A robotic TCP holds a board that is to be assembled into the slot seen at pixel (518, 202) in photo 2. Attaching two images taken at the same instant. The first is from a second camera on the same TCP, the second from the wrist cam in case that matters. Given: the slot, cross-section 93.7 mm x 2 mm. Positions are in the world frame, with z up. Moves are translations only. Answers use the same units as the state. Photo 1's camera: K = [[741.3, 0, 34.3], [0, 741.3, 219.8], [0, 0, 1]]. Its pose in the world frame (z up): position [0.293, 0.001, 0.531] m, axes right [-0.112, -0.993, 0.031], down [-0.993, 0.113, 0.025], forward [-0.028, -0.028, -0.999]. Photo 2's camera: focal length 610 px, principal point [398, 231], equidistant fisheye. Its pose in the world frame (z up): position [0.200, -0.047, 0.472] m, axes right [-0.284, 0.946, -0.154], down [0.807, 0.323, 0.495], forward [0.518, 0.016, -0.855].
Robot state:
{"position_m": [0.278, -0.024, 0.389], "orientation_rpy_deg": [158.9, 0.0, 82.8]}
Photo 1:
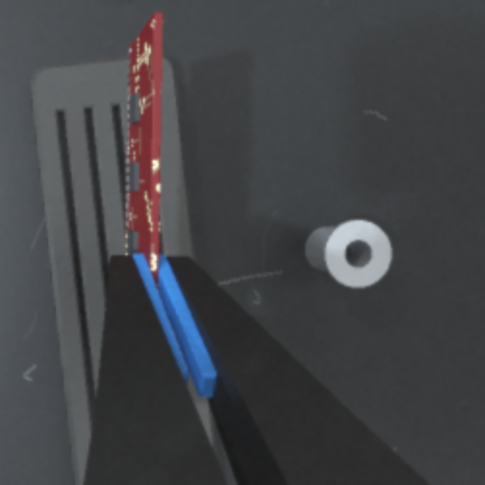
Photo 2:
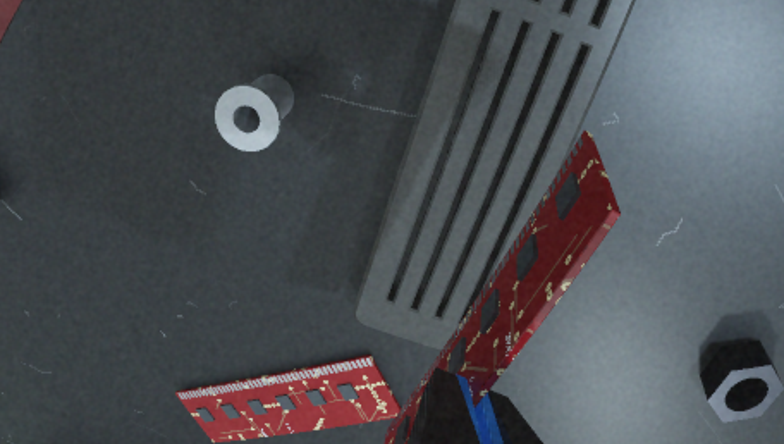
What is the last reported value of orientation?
[158.9, 0.0, 82.8]

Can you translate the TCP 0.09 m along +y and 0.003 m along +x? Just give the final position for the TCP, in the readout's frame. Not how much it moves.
[0.281, 0.066, 0.389]

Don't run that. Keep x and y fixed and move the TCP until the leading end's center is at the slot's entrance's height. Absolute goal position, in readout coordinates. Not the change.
[0.278, -0.024, 0.346]
